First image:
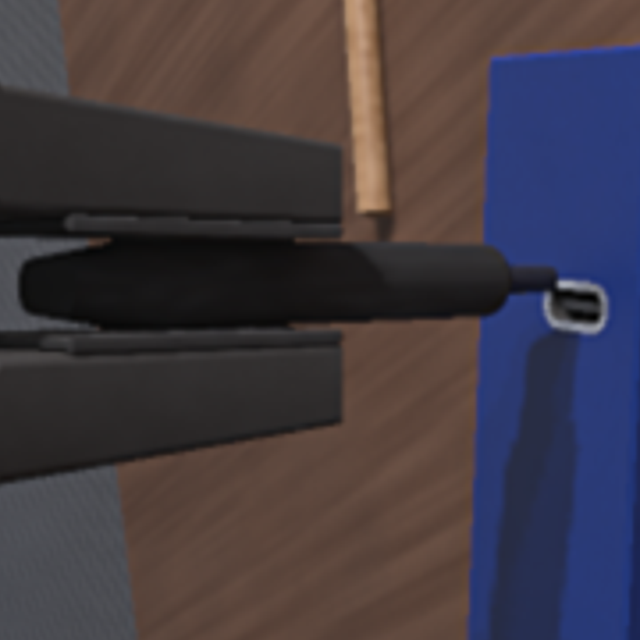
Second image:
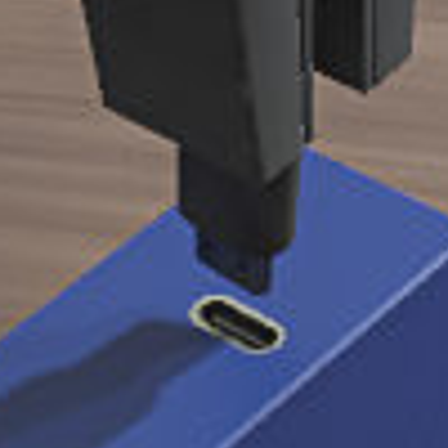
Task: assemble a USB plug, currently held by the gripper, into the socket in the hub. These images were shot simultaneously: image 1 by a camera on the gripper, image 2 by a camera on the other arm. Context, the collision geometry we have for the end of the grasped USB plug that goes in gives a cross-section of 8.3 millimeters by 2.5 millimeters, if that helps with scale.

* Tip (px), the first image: [528, 279]
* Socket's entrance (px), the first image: [575, 306]
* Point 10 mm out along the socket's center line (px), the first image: [475, 306]
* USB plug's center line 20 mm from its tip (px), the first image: [336, 282]
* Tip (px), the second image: [233, 271]
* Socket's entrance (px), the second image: [237, 324]
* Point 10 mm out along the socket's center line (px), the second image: [223, 242]
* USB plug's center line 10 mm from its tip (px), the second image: [236, 198]
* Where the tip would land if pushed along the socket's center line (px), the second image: [238, 302]
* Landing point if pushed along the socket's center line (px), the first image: [564, 280]

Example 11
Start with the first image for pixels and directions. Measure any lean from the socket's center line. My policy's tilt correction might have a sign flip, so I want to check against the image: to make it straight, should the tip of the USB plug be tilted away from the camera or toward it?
The tip should be tilted toward the camera.

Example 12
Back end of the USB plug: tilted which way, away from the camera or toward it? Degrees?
Toward the camera, 12°

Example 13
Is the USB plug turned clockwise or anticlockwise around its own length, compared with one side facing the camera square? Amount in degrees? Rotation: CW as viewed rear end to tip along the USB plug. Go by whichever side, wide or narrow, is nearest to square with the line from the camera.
0 degrees

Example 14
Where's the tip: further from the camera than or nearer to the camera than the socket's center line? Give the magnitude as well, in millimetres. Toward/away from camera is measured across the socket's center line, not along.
2 mm further

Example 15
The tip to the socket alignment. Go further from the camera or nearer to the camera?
Nearer

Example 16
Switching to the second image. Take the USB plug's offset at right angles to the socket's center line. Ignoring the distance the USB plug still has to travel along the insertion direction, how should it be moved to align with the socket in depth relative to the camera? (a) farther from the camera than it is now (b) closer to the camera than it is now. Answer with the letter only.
b

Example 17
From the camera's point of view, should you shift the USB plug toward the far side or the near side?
The near side
